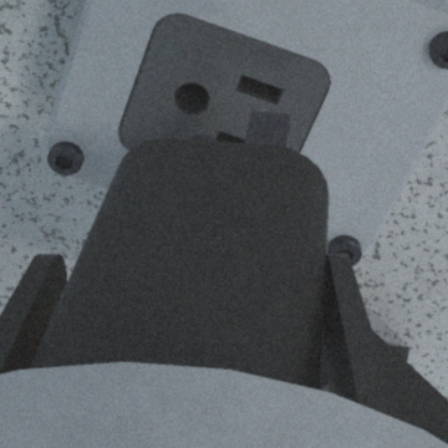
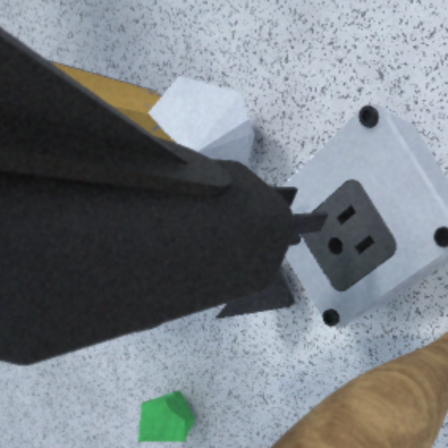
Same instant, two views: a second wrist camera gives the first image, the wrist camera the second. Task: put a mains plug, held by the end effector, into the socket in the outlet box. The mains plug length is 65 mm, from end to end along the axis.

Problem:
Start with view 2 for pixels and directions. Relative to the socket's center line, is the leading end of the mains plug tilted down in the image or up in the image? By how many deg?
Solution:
4° up
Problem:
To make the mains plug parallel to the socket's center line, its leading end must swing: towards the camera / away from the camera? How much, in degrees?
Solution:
1° away
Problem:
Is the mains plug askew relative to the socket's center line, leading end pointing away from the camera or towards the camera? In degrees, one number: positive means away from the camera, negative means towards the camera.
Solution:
-1
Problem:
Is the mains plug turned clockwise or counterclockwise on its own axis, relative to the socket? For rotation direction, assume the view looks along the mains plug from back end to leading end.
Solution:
Counterclockwise
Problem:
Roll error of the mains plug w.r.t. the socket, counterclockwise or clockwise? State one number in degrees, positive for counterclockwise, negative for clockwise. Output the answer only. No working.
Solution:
20
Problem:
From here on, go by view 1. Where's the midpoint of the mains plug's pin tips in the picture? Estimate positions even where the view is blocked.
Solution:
(239, 146)
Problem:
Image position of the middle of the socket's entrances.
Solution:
(222, 108)
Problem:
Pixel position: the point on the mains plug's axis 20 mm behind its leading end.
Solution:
(221, 225)
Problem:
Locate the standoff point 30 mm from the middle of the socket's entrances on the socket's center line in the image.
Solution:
(206, 205)
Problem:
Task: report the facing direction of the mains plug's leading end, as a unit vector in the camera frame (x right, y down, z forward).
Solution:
[0.12, -0.42, 0.90]
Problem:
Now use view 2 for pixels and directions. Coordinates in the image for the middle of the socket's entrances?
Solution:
(345, 237)
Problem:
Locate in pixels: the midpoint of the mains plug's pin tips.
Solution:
(302, 222)
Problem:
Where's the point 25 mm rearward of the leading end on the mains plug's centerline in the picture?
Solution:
(225, 231)
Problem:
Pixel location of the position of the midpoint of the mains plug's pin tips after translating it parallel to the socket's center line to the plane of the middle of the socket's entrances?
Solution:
(343, 221)
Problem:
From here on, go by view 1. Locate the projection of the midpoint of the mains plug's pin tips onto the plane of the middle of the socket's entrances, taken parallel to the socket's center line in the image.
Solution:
(246, 90)
